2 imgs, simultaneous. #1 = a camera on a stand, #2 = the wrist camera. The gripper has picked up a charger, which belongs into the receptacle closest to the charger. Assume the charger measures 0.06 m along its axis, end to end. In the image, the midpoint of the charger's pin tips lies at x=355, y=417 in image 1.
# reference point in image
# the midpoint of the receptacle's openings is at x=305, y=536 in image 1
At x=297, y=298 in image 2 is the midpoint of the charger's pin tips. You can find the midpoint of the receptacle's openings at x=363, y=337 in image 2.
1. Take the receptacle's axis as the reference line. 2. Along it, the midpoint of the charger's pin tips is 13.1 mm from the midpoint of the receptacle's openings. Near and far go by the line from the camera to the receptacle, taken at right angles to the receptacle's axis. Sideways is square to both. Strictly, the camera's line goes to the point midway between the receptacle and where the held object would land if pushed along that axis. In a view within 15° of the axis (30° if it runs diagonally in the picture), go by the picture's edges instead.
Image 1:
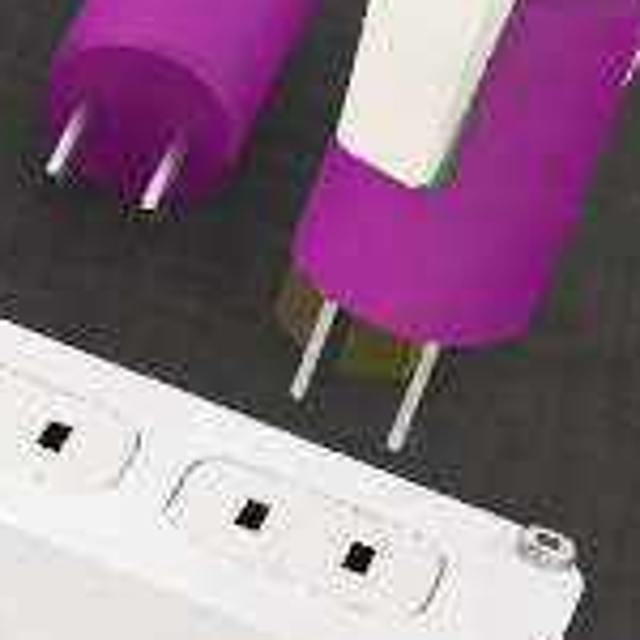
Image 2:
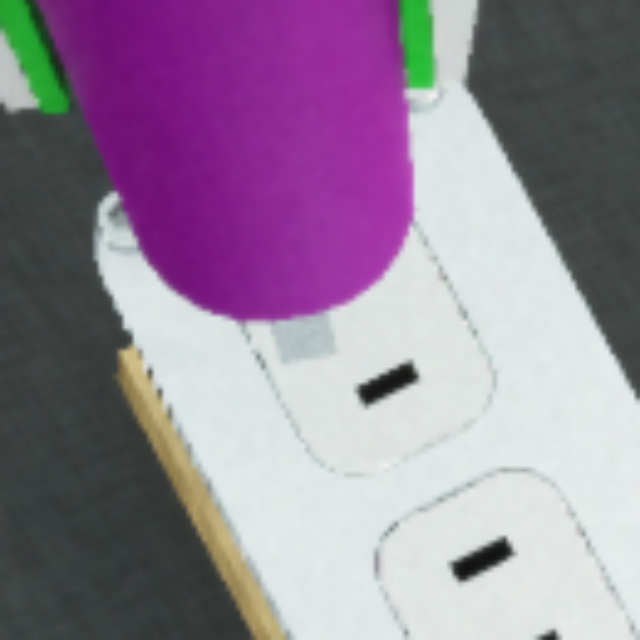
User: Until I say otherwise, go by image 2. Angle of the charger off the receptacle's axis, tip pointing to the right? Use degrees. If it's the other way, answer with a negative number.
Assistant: 0
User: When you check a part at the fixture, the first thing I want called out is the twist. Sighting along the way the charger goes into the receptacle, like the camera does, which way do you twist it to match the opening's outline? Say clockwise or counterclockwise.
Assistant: counterclockwise
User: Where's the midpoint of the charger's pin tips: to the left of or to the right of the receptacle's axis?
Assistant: left
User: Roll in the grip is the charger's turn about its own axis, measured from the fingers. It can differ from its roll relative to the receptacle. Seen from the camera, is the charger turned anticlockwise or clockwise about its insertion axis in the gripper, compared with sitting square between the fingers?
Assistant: Anticlockwise
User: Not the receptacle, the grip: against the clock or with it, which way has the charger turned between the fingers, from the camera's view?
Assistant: against
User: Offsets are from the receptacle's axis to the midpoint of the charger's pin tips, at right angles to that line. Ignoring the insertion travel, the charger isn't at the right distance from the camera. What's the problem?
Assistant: It's too close to the camera.
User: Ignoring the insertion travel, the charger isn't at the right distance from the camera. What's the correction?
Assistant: Move it farther from the camera.
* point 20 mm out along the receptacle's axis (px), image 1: x=364, y=387
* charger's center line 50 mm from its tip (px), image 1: x=508, y=31
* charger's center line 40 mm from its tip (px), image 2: x=226, y=7
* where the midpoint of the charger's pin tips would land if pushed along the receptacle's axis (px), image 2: x=312, y=363
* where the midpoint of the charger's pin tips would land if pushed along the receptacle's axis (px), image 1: x=317, y=513
